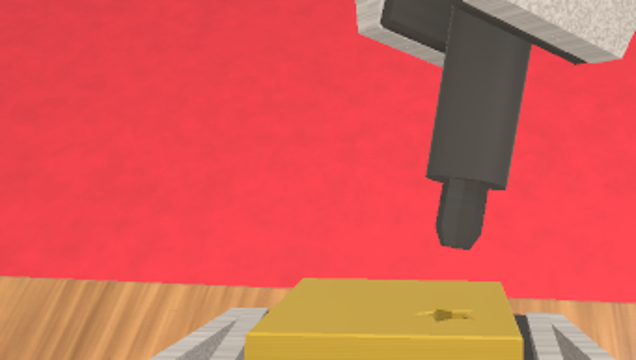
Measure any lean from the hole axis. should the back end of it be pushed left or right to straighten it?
left
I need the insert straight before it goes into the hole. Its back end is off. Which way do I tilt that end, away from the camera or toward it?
Toward the camera.
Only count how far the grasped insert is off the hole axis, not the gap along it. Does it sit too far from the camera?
No.
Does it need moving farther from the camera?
Yes.
